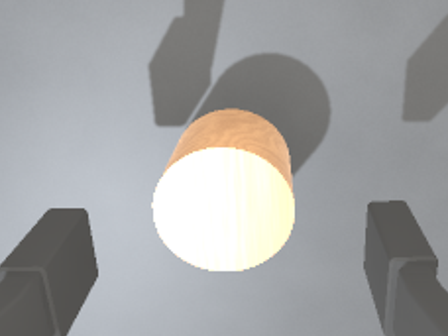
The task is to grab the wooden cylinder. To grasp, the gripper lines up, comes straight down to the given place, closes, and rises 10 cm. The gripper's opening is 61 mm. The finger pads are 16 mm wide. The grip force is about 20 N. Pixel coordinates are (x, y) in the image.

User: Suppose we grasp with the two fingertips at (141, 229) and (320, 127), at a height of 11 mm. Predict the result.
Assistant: It's held firmly, and lifts cleanly.
